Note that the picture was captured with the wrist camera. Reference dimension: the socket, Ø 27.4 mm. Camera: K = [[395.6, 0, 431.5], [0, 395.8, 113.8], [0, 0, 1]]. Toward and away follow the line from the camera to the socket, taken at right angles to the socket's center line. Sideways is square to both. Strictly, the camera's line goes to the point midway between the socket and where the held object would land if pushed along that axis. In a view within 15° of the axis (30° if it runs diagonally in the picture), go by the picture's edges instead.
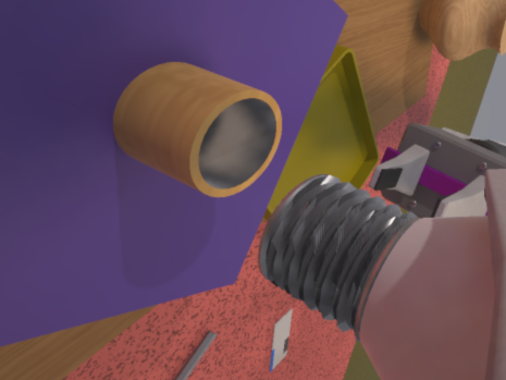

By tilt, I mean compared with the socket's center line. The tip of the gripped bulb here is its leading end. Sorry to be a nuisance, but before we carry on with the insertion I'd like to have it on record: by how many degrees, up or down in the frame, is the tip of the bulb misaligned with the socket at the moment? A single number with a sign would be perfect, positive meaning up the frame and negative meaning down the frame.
+2°
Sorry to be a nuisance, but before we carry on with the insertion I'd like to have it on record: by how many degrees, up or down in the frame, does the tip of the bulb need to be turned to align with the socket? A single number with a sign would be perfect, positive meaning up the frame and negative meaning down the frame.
-2°
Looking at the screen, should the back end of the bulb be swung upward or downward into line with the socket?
upward
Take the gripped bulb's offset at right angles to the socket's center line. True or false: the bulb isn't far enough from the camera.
True
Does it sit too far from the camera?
No.
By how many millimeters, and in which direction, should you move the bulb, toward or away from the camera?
11.9 mm away from the camera
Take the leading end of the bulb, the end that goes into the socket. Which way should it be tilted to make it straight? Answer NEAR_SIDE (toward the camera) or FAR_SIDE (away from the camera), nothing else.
NEAR_SIDE
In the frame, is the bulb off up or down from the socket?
down
